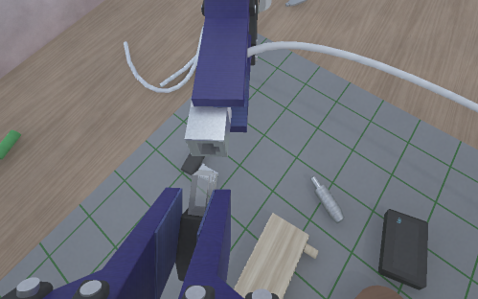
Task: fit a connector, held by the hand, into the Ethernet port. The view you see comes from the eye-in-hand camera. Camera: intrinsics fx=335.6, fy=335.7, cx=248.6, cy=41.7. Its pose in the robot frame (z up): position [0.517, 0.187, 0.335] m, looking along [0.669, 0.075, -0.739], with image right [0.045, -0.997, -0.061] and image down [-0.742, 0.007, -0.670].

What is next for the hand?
Tilt the connector's back end 30 deg toward the camera, pivoting on its tip. Shift the connector 5.1 mm away from the camera. Then guide it straight in.
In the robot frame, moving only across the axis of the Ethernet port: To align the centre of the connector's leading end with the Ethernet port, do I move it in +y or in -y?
+y
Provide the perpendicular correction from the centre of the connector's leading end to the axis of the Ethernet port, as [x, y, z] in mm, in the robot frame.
[0.1, 1.0, -5.0]
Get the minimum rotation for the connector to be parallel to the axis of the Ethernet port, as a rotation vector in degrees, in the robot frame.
[0, 30, 5]
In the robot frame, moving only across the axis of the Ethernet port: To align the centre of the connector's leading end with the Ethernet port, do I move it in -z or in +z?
-z
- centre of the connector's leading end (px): (203, 172)
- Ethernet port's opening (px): (206, 149)
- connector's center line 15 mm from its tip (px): (199, 211)
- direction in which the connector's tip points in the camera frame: [0.09, -0.98, 0.19]
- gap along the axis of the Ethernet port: 12.3 mm
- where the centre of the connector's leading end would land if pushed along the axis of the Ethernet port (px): (207, 144)
